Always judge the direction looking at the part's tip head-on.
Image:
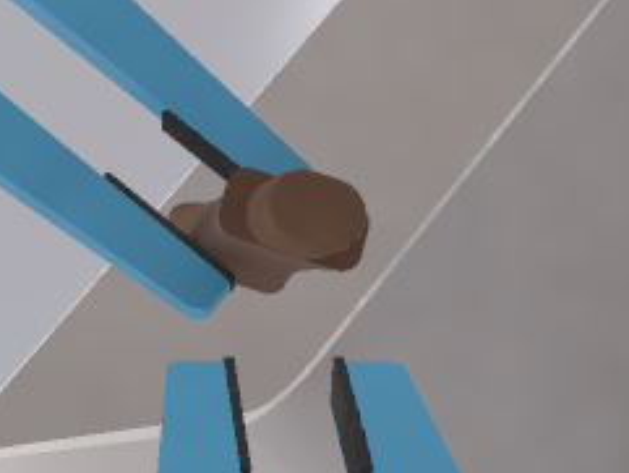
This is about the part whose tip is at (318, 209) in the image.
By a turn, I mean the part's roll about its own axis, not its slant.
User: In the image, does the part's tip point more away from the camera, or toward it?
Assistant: toward

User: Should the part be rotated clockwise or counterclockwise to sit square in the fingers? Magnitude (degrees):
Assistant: clockwise, 26 degrees

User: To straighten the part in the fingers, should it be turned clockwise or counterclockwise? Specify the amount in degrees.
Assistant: clockwise, 26 degrees
